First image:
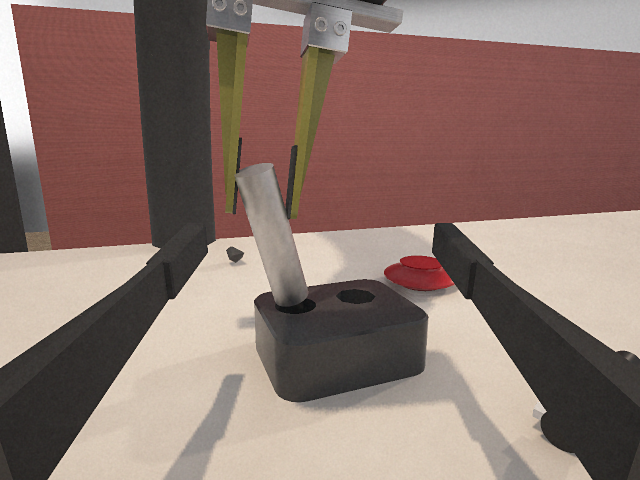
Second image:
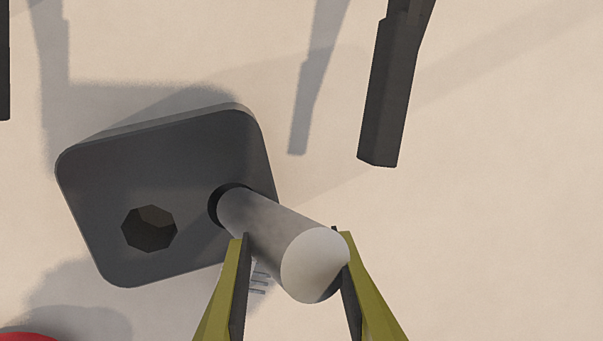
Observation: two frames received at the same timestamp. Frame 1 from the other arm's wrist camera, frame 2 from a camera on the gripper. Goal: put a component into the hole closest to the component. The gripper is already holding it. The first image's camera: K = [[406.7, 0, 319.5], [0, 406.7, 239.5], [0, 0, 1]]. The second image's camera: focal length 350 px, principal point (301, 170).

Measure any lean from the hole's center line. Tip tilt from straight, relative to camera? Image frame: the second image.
11° away from the camera.

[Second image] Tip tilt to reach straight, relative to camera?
11° toward the camera.

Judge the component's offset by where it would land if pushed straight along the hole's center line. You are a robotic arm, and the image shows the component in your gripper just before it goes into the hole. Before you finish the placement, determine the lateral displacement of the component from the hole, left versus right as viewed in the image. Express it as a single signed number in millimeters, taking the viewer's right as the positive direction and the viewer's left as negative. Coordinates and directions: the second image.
+2.0 mm

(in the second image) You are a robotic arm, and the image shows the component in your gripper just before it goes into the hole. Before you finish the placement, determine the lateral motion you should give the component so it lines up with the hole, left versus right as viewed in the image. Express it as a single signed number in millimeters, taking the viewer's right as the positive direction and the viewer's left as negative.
-2.0 mm

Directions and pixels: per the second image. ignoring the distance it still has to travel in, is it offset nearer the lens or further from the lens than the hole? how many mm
nearer the lens, 1.2 mm

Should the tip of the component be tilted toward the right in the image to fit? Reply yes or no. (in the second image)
yes

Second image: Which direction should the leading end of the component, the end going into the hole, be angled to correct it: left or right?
right

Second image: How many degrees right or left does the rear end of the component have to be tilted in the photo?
14° left.
